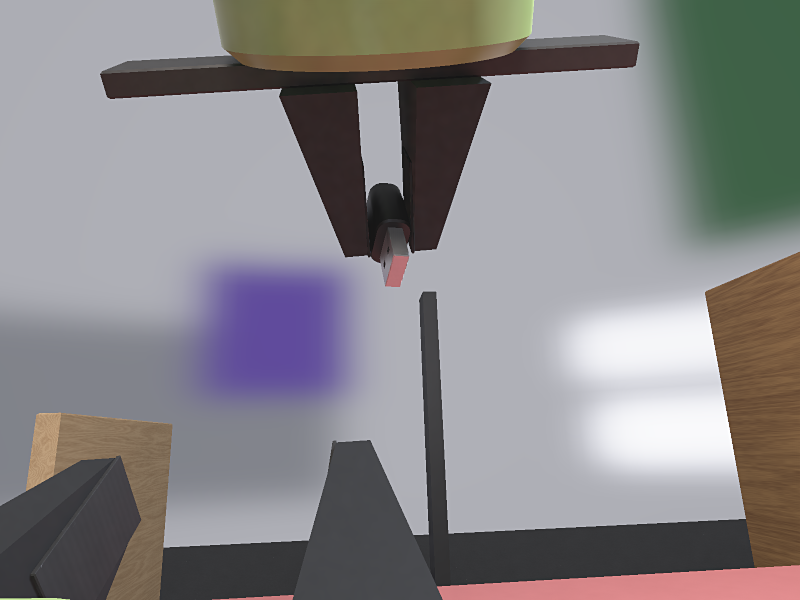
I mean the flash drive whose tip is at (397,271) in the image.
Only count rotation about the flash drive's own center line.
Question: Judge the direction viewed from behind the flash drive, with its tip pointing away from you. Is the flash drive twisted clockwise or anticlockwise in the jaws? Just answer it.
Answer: anticlockwise
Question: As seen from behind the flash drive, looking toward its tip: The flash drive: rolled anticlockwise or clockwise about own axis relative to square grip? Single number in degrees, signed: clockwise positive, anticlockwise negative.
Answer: -13
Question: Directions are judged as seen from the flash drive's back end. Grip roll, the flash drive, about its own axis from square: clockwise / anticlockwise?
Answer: anticlockwise
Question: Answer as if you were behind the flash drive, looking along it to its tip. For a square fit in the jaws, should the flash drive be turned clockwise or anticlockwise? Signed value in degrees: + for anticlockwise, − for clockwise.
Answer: -13
